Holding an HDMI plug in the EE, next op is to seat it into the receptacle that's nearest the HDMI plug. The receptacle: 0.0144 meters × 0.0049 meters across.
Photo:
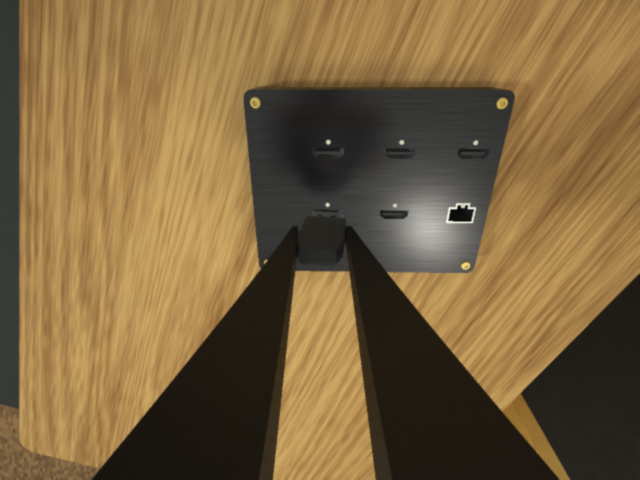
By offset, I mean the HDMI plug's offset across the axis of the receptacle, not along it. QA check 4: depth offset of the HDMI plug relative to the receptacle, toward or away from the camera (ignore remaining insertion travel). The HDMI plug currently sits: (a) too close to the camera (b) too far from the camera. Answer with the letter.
a

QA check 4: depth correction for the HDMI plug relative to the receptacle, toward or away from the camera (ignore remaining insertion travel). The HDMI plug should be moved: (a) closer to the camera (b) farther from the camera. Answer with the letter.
b

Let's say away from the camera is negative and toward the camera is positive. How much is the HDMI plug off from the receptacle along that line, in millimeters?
+7 mm

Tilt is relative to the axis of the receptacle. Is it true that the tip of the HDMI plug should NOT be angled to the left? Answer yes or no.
no

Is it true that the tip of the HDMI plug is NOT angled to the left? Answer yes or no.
yes

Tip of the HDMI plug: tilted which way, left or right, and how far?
6° to the right

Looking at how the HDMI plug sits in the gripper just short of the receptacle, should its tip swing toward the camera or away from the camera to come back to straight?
Its tip should swing 3° away from the camera.

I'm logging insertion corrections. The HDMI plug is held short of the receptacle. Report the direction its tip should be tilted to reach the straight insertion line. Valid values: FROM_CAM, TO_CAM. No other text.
FROM_CAM

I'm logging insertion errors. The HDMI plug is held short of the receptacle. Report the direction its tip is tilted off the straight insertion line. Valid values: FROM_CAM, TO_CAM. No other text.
TO_CAM
